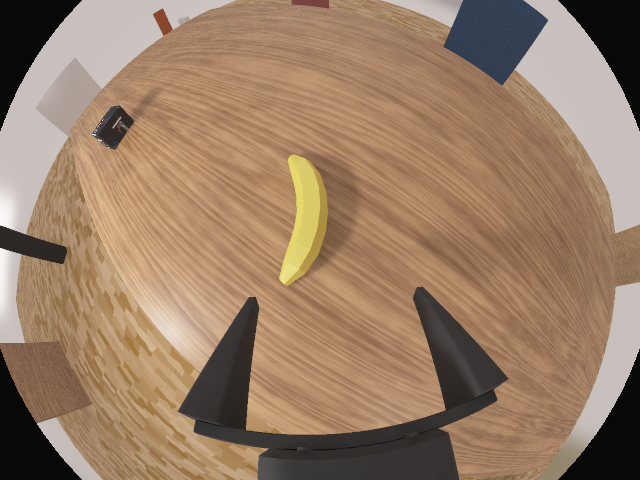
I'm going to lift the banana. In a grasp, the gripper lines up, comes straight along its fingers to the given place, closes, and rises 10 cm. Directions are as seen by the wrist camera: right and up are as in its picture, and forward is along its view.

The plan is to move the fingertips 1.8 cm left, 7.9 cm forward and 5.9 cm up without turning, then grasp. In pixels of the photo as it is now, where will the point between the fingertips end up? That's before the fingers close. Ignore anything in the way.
[311, 210]

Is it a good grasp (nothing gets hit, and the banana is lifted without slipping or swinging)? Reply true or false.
true

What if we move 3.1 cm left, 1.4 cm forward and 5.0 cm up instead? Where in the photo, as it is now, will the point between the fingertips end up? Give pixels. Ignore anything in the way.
[284, 211]

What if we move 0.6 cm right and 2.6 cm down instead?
[347, 341]
